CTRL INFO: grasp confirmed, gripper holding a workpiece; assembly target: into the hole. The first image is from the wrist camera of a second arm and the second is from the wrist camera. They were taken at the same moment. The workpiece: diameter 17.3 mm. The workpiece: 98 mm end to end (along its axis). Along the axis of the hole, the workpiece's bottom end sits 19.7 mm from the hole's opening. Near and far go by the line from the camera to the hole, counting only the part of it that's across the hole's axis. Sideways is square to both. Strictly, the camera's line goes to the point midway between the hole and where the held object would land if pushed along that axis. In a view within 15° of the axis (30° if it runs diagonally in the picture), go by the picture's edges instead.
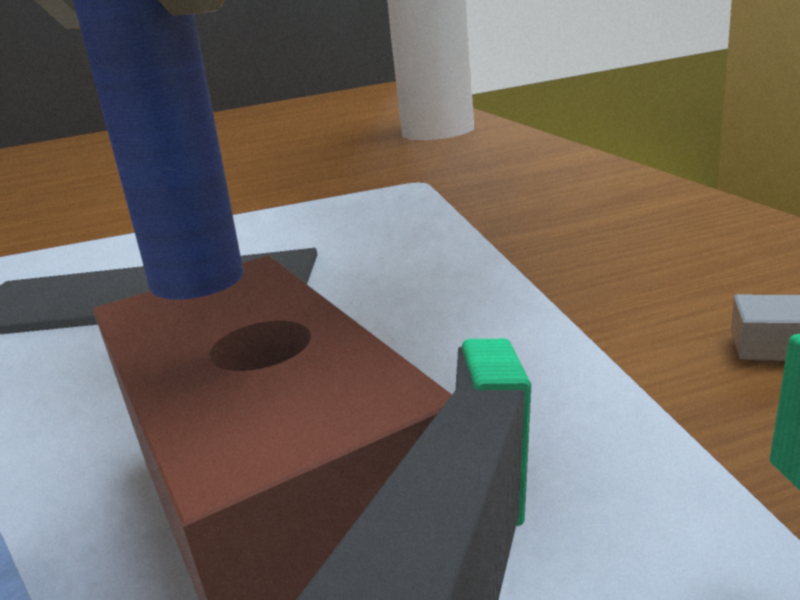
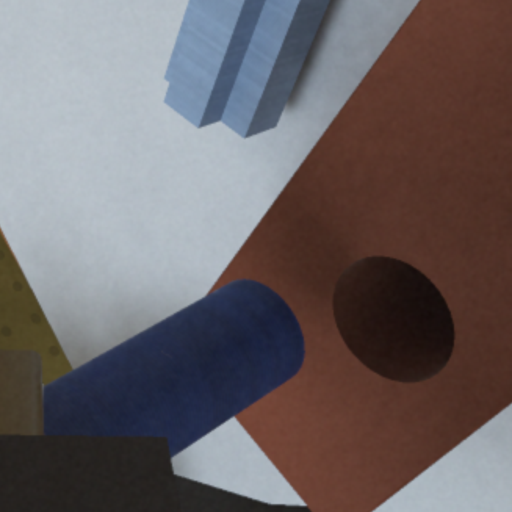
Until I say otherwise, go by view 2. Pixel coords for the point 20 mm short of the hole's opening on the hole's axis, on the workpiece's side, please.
(314, 365)
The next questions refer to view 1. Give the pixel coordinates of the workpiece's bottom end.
(197, 278)
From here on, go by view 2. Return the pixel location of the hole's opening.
(390, 319)
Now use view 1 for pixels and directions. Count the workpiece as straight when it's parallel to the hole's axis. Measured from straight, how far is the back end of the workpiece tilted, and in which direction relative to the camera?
3°, toward the camera
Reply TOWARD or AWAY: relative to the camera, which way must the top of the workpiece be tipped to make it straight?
AWAY
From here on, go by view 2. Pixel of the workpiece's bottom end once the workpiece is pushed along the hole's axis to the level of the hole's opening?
(334, 290)
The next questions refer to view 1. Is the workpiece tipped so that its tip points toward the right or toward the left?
Its tip points toward the left.
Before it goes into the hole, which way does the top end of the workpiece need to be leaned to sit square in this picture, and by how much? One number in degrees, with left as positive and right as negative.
2°
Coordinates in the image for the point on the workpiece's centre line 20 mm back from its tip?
(173, 174)
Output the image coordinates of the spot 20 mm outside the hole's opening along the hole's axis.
(239, 255)
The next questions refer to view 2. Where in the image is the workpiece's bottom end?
(258, 330)
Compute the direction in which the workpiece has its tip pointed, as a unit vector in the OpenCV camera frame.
[0.78, -0.35, 0.53]
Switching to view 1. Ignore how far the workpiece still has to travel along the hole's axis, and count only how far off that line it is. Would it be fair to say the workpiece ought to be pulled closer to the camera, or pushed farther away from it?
pushed
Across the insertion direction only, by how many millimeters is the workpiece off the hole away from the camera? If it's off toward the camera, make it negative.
-6 mm
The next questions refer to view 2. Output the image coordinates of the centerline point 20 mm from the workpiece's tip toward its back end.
(169, 385)
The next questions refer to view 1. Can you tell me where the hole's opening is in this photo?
(260, 344)
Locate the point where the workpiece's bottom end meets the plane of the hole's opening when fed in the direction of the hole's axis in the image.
(221, 368)
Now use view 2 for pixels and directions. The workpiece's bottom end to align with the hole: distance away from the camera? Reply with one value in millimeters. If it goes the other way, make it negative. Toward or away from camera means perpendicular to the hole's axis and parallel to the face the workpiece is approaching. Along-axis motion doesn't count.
-6
